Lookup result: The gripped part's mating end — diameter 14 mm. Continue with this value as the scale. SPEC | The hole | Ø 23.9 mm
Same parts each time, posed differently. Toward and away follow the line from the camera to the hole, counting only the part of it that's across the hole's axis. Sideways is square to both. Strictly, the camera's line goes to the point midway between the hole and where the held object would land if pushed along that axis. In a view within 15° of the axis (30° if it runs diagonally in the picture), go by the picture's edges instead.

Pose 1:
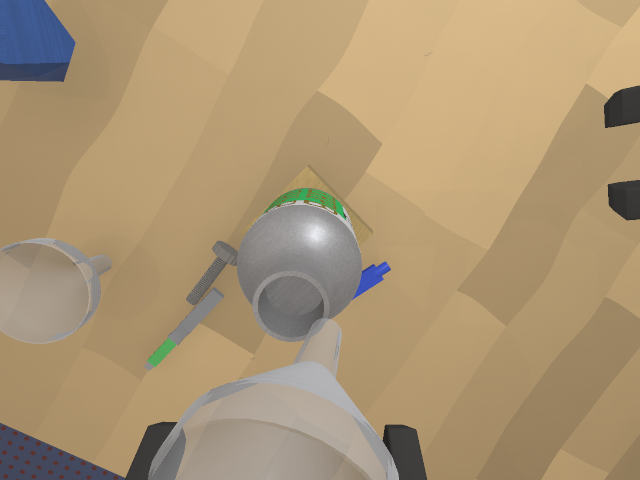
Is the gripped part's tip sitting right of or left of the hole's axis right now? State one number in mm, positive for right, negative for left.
+13
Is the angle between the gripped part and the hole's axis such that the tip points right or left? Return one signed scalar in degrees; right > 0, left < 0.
+9
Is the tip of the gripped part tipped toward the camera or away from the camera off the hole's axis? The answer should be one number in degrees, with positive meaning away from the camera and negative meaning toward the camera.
-6
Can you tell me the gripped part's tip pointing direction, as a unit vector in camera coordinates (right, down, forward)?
[0.19, -0.33, 0.93]
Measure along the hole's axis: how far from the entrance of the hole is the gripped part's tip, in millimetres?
3 mm

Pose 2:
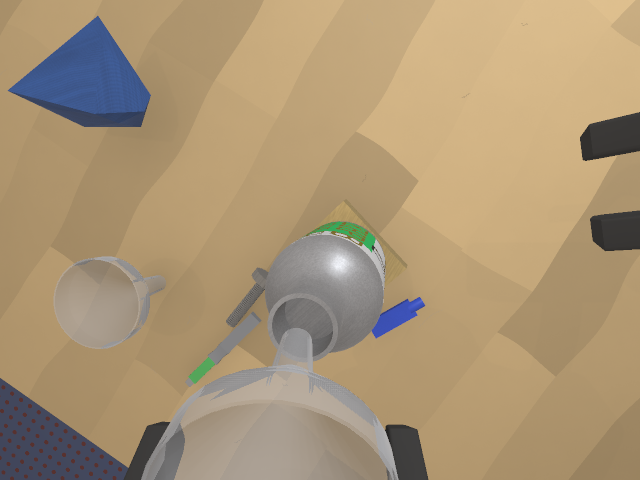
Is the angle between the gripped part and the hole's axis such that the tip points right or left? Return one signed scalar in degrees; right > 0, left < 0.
-11
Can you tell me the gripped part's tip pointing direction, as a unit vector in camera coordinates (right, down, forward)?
[0.02, -0.23, 0.97]
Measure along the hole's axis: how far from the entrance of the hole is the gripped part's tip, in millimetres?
8 mm

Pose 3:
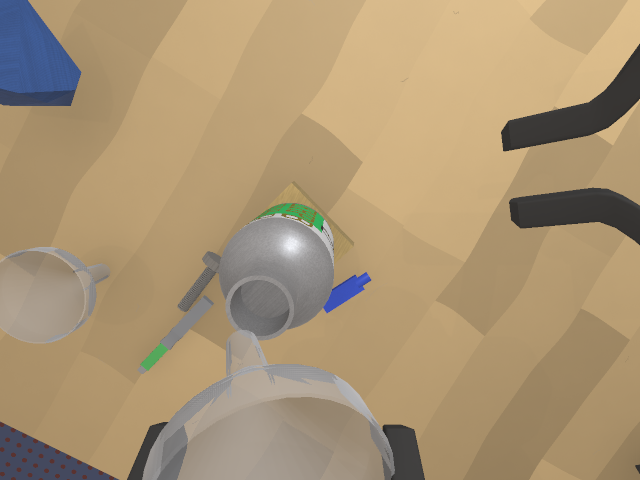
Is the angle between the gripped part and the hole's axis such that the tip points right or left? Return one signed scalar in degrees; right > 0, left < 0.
-18
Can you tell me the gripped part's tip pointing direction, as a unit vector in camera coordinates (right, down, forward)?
[-0.30, -0.22, 0.93]
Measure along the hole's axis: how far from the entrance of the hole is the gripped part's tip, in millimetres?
18 mm

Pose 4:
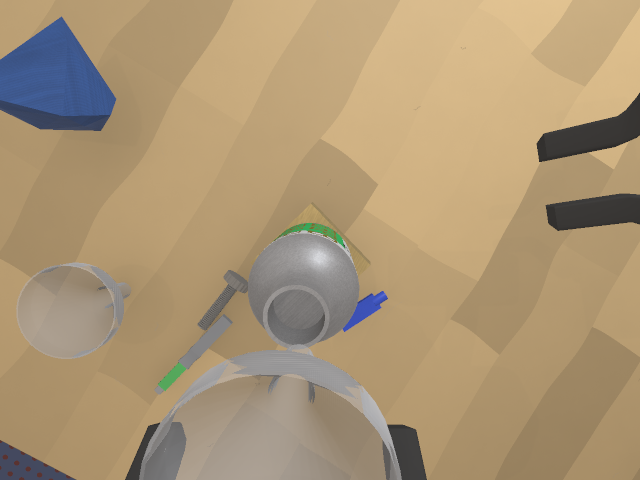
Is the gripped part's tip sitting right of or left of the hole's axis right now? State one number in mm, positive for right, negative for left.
+4
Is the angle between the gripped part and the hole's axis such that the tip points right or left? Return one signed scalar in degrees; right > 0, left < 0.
+1
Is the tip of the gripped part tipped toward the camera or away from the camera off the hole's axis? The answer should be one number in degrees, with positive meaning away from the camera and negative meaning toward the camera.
+2
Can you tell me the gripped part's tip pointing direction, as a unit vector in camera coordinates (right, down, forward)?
[0.02, -0.09, 1.00]
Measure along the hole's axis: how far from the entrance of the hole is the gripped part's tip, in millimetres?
20 mm

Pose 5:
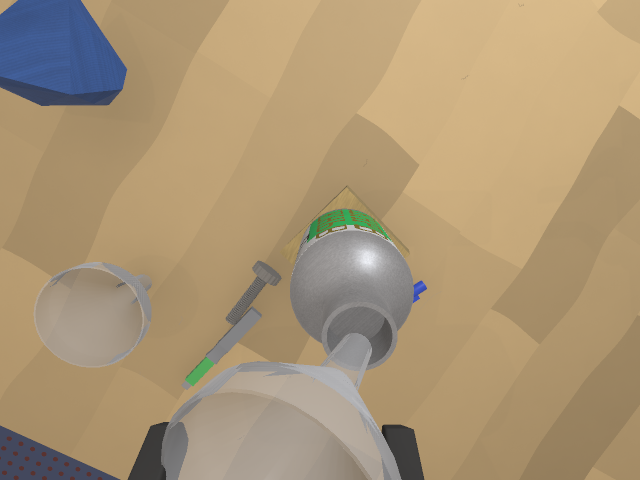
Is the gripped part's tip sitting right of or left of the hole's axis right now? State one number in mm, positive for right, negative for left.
-2
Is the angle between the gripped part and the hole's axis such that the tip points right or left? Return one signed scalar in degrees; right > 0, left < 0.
+20
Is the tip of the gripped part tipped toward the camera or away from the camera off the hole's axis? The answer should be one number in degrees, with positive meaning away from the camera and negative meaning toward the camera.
+4
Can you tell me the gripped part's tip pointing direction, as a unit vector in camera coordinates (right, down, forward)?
[0.36, -0.21, 0.91]
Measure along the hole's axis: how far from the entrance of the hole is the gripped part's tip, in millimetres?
4 mm

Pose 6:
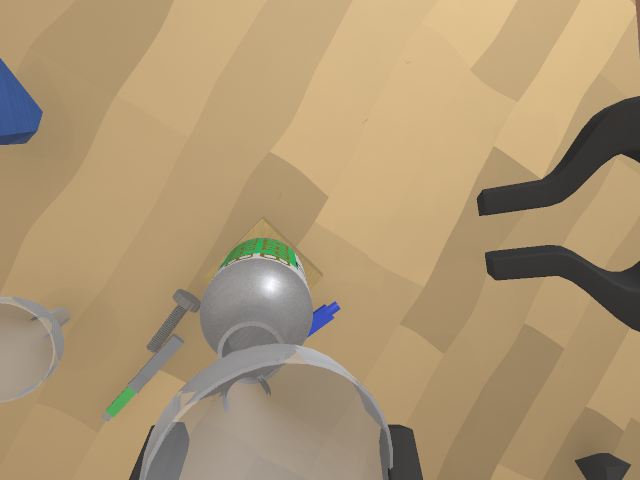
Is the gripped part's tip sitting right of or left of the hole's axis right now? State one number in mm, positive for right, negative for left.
-5
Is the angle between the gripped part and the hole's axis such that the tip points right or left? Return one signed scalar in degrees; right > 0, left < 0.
-11
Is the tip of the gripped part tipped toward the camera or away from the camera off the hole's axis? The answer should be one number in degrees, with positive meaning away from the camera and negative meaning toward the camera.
+10
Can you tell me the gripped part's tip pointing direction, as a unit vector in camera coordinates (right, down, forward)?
[-0.33, -0.04, 0.94]
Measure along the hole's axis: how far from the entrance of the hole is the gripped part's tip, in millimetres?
20 mm

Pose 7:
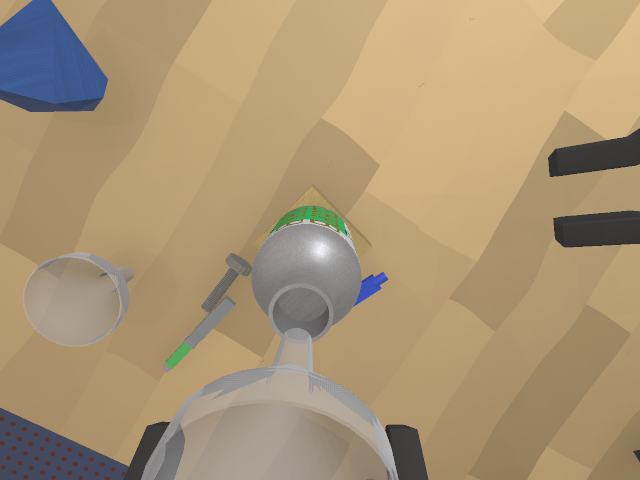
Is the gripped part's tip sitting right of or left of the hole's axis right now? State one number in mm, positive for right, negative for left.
0
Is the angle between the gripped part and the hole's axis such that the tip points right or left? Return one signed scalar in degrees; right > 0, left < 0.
0
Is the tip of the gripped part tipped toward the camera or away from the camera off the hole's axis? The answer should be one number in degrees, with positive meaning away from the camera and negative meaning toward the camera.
0
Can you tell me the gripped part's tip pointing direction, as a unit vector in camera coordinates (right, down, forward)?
[0.02, -0.23, 0.97]
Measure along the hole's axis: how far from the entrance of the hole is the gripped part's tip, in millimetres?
24 mm

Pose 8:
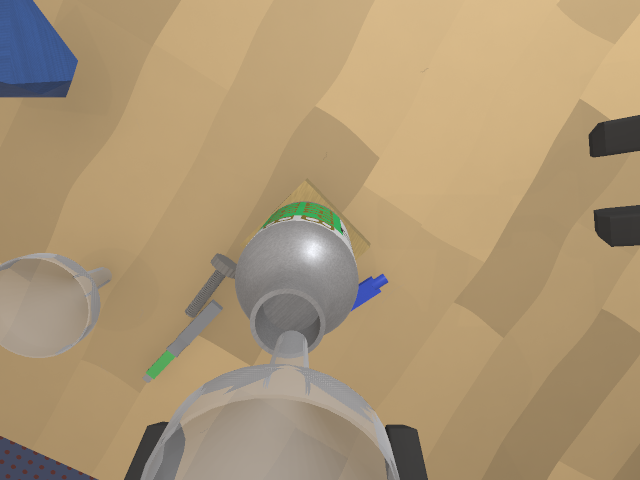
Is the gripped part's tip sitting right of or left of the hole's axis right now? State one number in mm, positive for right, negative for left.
+3
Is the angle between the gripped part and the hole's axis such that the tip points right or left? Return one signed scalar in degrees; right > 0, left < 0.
-1
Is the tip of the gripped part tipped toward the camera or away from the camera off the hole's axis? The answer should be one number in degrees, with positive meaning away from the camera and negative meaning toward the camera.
+2
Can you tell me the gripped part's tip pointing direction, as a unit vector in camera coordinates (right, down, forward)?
[-0.01, -0.21, 0.98]
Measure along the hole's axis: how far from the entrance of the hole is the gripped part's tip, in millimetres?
3 mm
